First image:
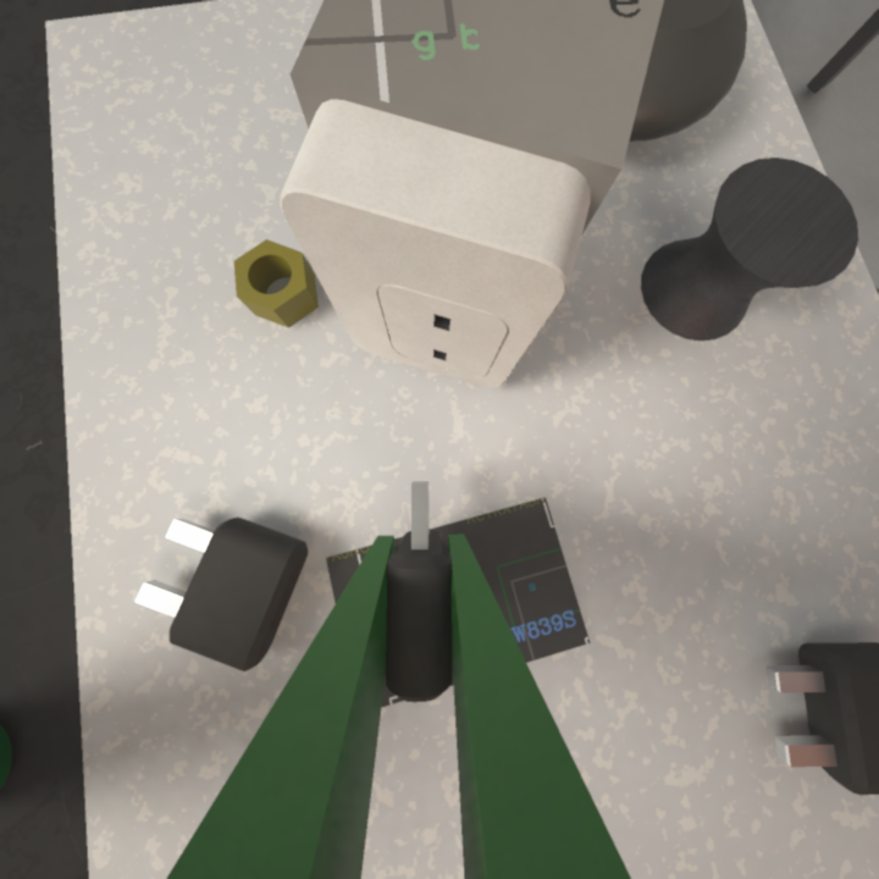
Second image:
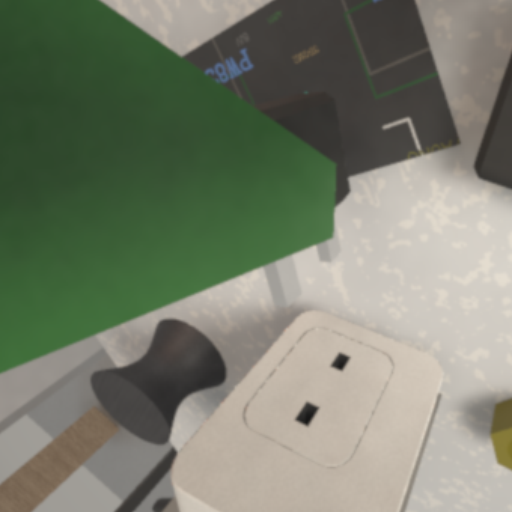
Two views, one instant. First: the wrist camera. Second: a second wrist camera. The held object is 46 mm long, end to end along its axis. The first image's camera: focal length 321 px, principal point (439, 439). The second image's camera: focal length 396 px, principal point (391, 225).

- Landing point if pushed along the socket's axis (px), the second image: (305, 378)
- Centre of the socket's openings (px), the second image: (325, 385)
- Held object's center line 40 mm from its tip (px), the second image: (276, 131)
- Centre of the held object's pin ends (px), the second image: (311, 277)
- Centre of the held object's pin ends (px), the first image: (421, 481)
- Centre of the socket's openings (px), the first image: (440, 340)

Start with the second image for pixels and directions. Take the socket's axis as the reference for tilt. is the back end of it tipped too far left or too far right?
left

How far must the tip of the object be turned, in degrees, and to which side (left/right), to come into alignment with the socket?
15 degrees, left

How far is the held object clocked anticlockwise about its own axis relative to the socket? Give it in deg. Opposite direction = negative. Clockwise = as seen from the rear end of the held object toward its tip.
0

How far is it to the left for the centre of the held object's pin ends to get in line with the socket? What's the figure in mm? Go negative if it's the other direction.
-6.5
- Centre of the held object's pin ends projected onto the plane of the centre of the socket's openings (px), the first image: (462, 346)

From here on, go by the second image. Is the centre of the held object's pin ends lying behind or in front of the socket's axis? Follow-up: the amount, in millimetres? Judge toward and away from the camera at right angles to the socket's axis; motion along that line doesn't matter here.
Behind, 2.8 mm

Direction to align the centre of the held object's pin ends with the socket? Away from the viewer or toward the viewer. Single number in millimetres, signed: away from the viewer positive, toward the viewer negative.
-2.8
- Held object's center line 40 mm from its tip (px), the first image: (421, 629)
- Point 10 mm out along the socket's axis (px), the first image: (431, 370)

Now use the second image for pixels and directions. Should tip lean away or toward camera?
away
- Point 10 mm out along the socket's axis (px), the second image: (327, 365)

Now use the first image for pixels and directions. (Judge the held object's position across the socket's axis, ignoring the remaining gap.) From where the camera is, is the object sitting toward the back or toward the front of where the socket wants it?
front

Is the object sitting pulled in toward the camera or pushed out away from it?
Pulled in toward the camera, 0.9 mm.
